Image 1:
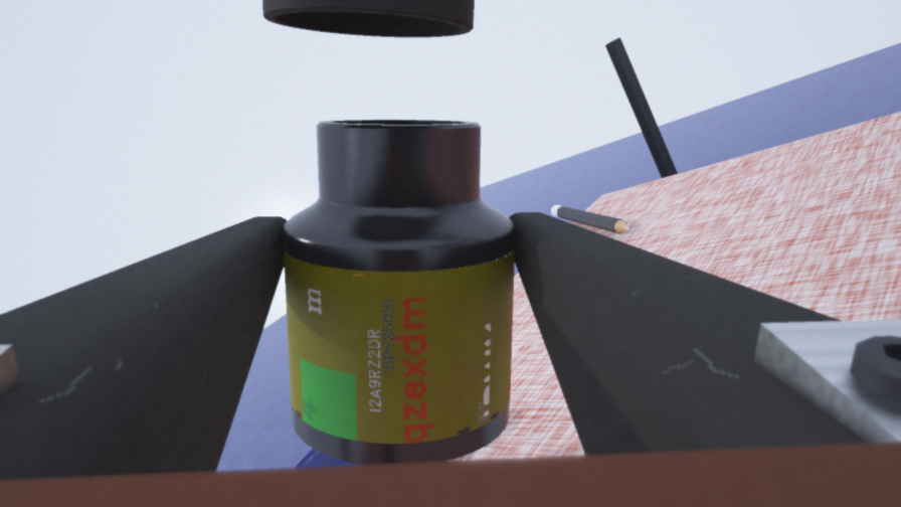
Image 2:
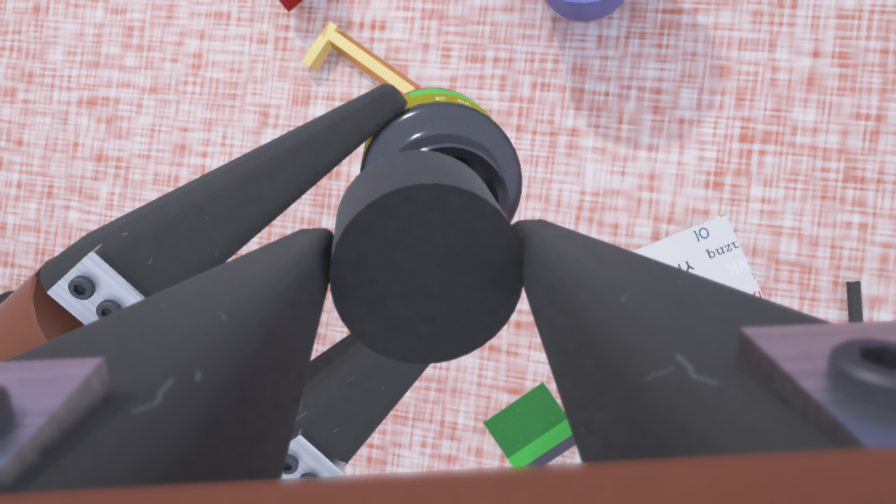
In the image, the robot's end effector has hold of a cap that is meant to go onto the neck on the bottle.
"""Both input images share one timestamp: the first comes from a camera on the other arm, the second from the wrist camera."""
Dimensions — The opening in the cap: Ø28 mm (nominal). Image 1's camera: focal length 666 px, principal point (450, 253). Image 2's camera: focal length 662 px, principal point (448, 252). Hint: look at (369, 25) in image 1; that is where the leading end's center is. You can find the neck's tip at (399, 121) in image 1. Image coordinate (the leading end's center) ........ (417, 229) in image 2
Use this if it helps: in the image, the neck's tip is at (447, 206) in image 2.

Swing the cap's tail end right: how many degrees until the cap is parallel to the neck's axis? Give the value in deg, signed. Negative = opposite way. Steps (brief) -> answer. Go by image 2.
Leading end at (417, 229)
20 mm back along its center line: (426, 269)
If it were straight, that would be at (422, 267)
The difference has a component of 4.0 px right
At about 6.1 px/mm, that's 4.0 / 6.1 = 0.7 mm
Its tail end leans asin(0.7 / 20) = 2° that way, so its leading end points left
=> -2
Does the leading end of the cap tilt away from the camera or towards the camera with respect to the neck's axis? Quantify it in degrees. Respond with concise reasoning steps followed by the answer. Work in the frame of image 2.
If it were straight, the cap would be seen about 18° from end-on
It's seen about 20° from end-on
Its tail end leans 20 - 18 = 2° away from the camera, so its leading end points towards the camera
=> 2 degrees towards
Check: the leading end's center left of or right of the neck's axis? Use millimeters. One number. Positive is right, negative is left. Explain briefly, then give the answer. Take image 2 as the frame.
Leading end at (417, 229), neck at (447, 206)
Gap along the axis ≈ 14.4 mm
Pushed straight on, it lands at (414, 208)
Its miss has a component of 32.8 px left
Scale that way ≈ 4.7 px/mm
Offset = 32.8 / 4.7 = 7.0 mm
=> -7.0
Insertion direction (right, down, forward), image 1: [-0.01, 0.97, 0.23]
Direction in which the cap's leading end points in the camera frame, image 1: [-0.04, 0.98, 0.21]
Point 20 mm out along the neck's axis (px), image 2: (456, 236)
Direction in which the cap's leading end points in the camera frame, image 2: [-0.12, -0.36, 0.93]
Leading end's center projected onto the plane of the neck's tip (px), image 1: (371, 123)
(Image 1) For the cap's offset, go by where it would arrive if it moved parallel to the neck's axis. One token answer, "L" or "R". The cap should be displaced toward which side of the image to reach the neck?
R
